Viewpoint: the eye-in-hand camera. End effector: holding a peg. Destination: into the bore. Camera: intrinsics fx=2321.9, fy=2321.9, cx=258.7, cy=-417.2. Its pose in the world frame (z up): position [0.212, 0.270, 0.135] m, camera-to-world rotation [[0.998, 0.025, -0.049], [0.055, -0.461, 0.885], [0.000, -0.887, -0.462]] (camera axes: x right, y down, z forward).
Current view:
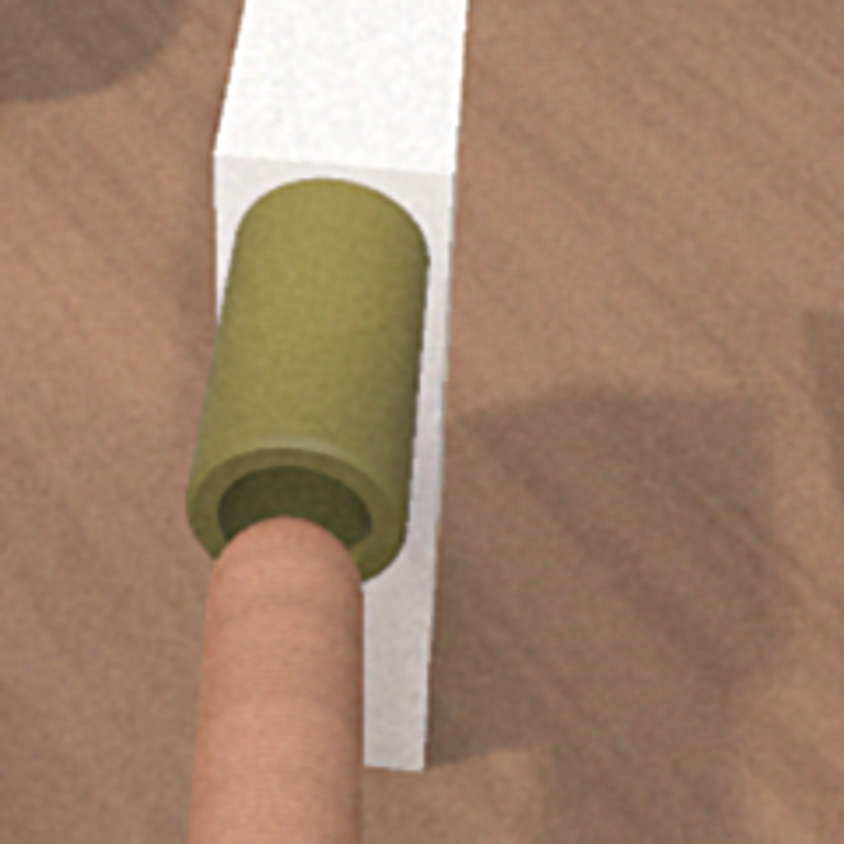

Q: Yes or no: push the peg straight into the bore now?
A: No. Tilt the peg's back end 4° left, pivoting on its tip. Move the peg 0.0010 m toward the camera. Then slide it straight in.
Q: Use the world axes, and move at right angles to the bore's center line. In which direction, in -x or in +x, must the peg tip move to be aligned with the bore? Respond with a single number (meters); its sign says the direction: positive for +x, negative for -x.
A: 0.0003
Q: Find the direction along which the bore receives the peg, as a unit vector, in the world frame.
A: [0.07, 1.00, 0.00]
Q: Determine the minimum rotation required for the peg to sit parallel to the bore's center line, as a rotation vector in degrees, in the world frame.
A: [2, 0, -4]
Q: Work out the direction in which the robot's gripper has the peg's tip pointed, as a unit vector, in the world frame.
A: [-0.01, 1.00, -0.03]
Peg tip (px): x=288, y=539
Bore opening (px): x=295, y=522
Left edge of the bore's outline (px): x=217, y=509
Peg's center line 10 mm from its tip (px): x=280, y=720
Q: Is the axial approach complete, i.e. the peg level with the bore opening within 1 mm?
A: Yes
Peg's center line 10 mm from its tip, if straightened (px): x=263, y=722
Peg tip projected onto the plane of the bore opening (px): x=289, y=536
